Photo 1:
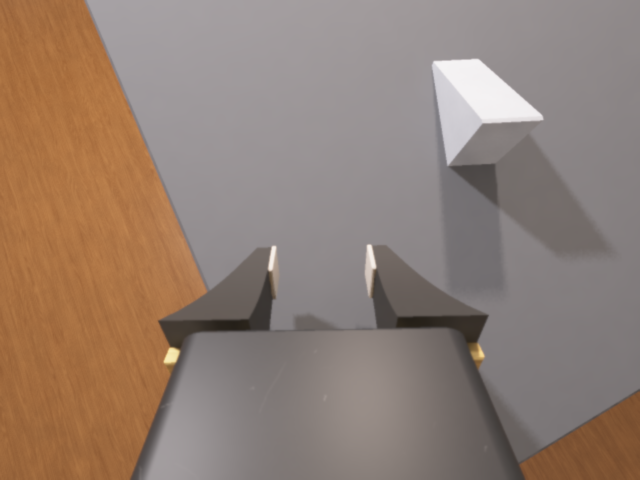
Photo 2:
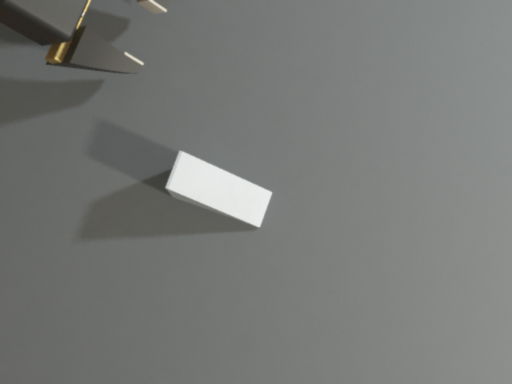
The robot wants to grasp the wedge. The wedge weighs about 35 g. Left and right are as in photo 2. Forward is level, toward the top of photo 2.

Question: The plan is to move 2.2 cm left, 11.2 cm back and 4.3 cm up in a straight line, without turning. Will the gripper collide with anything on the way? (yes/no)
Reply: no
